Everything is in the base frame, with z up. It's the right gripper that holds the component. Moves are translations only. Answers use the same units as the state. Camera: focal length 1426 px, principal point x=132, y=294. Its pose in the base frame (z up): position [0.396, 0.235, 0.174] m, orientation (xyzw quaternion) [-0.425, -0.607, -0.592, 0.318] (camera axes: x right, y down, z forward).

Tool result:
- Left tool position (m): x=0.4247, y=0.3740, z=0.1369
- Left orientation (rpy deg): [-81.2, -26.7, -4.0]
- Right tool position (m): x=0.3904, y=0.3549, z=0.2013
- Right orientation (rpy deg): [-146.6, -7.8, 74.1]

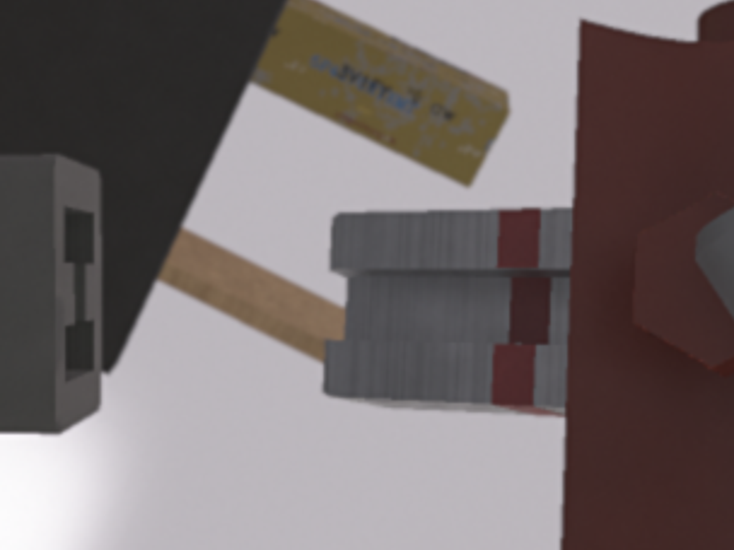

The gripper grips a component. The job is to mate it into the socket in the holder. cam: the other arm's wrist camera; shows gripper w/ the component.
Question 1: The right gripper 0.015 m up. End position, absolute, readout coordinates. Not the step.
x=0.3904, y=0.3549, z=0.2163
